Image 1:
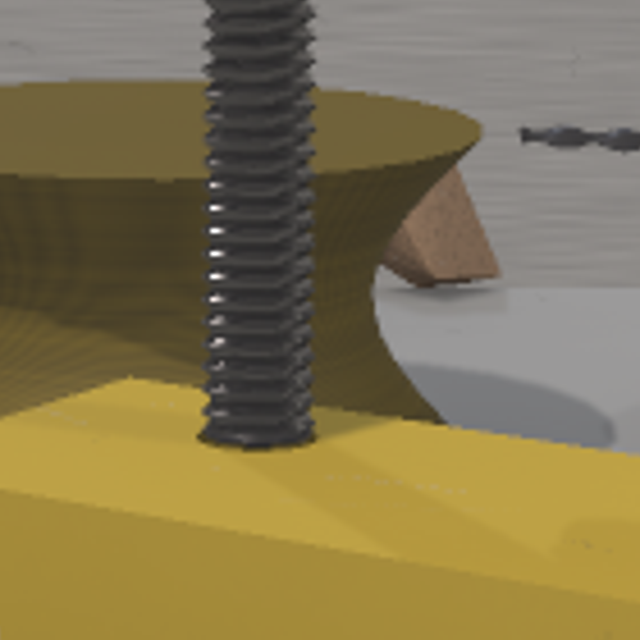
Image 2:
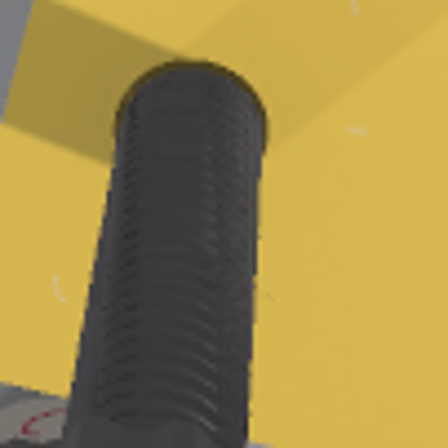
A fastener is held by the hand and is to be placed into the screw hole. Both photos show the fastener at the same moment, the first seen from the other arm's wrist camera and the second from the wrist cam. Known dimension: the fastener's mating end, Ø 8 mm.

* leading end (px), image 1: [258, 434]
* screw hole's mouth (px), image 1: [257, 436]
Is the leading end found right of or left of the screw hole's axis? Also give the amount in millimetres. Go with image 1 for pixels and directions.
0 mm
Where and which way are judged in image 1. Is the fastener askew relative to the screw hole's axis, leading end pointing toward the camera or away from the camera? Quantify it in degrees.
0 degrees
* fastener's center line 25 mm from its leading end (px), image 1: [259, 76]
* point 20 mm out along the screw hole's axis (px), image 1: [258, 152]
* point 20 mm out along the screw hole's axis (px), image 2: [171, 298]
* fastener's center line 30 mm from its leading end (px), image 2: [159, 405]
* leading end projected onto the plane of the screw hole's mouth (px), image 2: [191, 129]
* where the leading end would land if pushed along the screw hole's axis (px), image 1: [258, 437]
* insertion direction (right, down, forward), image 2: [-0.04, -0.35, 0.94]
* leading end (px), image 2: [191, 130]
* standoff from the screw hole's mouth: 0 mm
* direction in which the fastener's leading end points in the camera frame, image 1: [-0.02, 0.97, 0.26]
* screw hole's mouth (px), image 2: [191, 130]
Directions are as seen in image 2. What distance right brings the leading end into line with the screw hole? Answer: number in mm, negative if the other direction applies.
0
